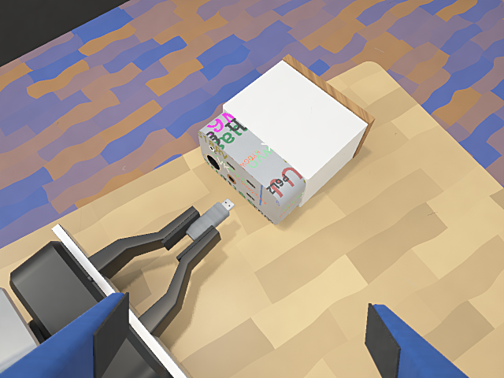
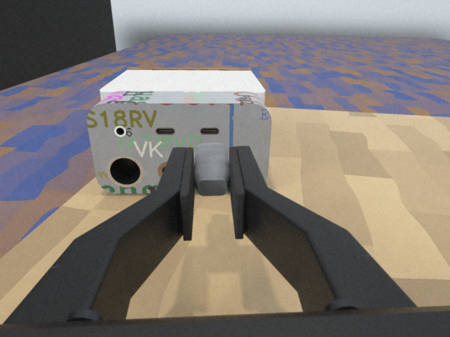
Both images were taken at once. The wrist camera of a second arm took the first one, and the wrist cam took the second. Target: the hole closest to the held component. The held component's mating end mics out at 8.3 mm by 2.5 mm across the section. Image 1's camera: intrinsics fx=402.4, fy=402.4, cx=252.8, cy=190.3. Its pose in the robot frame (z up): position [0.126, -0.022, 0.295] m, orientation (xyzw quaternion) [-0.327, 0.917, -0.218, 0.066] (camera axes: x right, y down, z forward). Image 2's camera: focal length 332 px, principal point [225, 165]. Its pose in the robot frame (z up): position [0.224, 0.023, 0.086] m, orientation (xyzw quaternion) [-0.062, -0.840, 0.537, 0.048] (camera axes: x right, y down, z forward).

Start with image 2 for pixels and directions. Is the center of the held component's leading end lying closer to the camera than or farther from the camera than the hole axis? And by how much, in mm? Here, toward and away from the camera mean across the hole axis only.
1 mm closer

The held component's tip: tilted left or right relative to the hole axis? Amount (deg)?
0 deg

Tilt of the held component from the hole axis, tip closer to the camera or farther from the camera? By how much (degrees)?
0 deg
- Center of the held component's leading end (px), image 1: [231, 201]
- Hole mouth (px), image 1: [250, 184]
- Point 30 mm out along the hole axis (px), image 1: [220, 210]
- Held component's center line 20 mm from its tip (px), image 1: [210, 220]
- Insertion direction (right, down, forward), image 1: [0.71, -0.63, 0.33]
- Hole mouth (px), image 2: [209, 131]
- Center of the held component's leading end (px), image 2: [211, 145]
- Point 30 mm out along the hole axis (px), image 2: [210, 155]
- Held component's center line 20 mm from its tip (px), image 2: [211, 164]
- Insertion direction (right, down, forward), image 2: [-0.05, -0.42, 0.91]
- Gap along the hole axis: 20 mm
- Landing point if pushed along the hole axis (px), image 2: [210, 129]
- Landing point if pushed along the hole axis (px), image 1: [251, 184]
